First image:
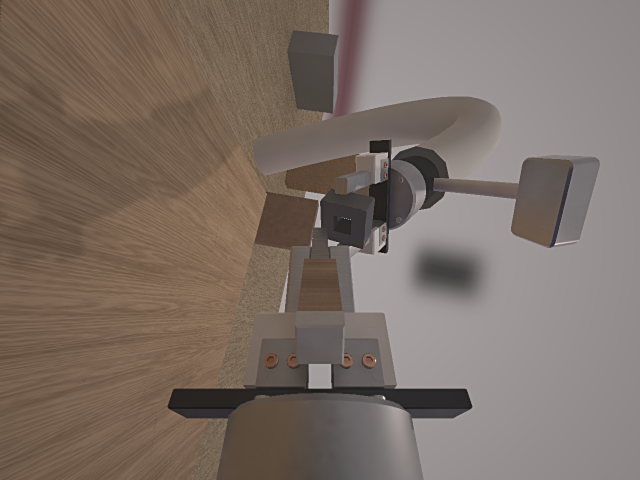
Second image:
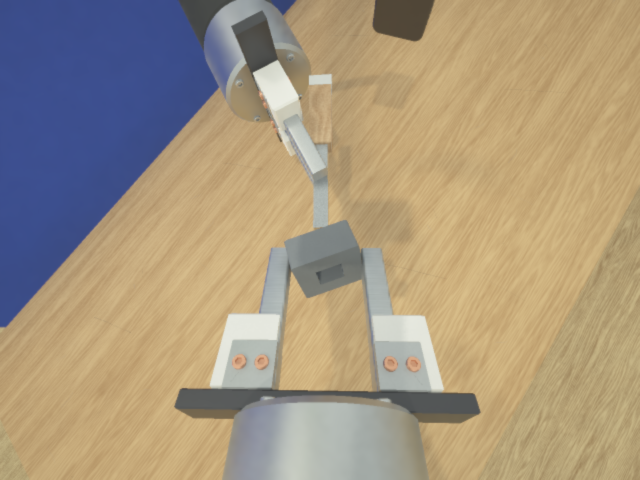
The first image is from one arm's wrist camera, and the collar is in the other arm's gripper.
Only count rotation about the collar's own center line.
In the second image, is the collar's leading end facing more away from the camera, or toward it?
away
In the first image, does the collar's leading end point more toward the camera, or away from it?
toward
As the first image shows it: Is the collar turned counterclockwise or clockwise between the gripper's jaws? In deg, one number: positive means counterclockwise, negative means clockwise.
-10
